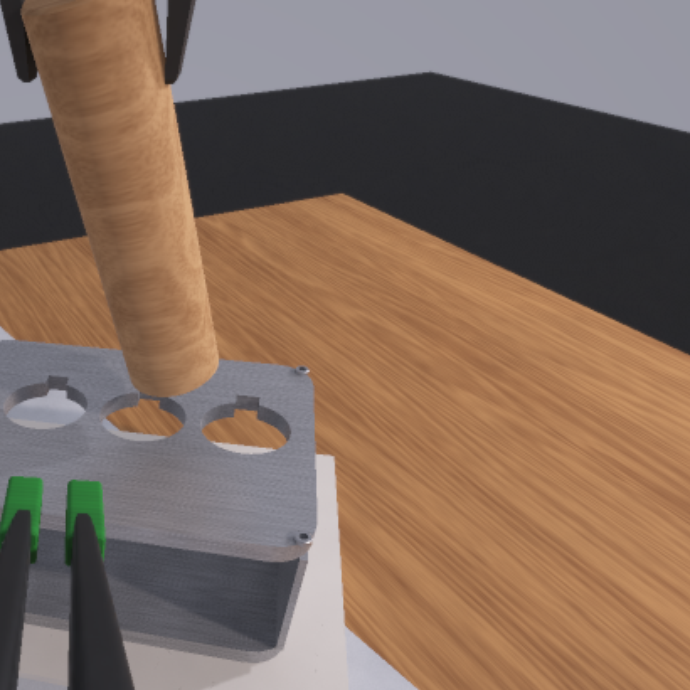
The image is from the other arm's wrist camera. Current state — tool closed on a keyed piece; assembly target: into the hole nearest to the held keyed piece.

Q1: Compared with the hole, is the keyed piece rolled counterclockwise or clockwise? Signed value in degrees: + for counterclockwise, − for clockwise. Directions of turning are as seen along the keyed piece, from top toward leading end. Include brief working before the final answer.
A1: Across its leading end, its midline runs from x=134, y=373 to x=216, y=364
Matched to the hole, that would run from x=134, y=373 to x=216, y=364
So it's rolled about 0°
Answer: 0

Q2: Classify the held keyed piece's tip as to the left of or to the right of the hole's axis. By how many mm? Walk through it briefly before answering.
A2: Leading end at x=174, y=369, hole at x=142, y=415
Gap along the axis ≈ 22.6 mm
Pushed straight in, it lands at x=170, y=412
Its miss has a component of 28.1 px right
Scale that way ≈ 2.2 px/mm
Offset = 28.1 / 2.2 = 12.8 mm
Answer: right, 12.8 mm

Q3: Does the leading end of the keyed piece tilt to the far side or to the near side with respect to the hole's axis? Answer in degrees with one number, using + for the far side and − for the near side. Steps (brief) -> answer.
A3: If it were straight, the keyed piece would be seen about 60° from end-on
It's seen about 53° from end-on
Its top leans 60 - 53 = 7° to the near side, so its leading end points to the far side
Answer: 7

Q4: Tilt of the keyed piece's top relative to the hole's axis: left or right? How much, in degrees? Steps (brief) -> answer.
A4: Leading end at x=174, y=369
50 mm back along its center line: x=150, y=267
If it were straight, that would be at x=183, y=256
The difference has a component of 32.3 px left
At about 2.59 px/mm, that's 32.3 / 2.59 = 12.5 mm
Its top leans asin(12.5 / 50) = 14° that way, so its leading end points right
Answer: left, 14°

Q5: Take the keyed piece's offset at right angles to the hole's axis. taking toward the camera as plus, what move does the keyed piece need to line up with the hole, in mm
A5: +3.7 mm

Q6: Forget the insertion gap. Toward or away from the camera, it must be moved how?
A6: Toward the camera
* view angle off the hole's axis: 56°
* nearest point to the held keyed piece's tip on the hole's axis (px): x=144, y=372
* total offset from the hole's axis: 13.3 mm
